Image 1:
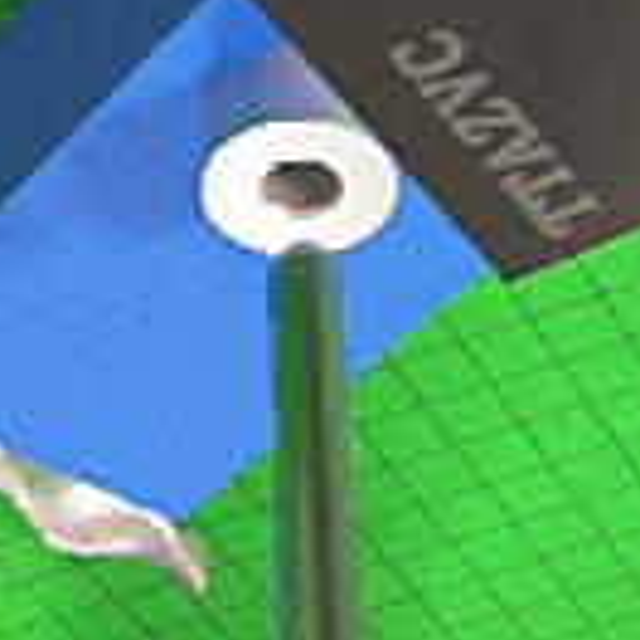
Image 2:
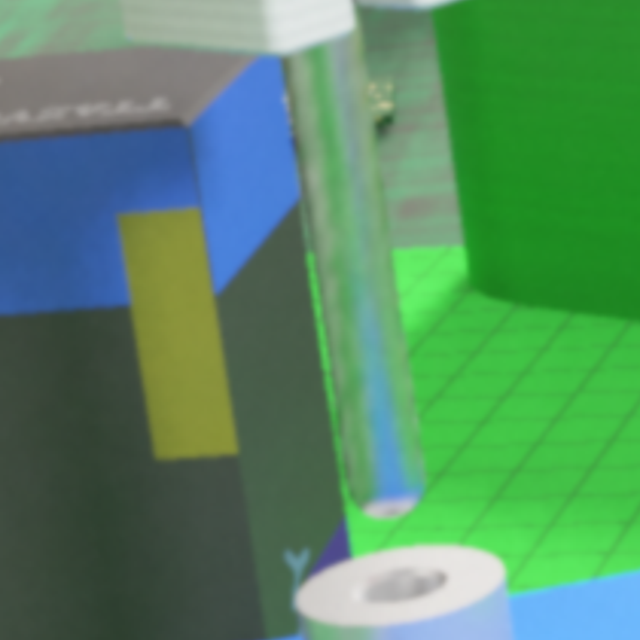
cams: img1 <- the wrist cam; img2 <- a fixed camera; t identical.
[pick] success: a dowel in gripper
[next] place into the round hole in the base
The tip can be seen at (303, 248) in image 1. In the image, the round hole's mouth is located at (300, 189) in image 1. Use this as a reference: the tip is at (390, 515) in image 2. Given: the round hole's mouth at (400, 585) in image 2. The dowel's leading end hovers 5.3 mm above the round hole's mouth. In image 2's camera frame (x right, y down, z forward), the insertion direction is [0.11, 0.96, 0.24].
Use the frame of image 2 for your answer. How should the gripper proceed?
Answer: It's lined up and straight, so push it straight in.
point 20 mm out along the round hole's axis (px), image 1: (311, 432)
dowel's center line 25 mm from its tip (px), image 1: (319, 586)
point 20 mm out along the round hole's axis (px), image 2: (361, 321)
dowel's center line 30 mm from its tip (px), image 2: (331, 112)
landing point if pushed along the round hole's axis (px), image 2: (400, 584)
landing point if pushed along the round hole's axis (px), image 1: (300, 189)
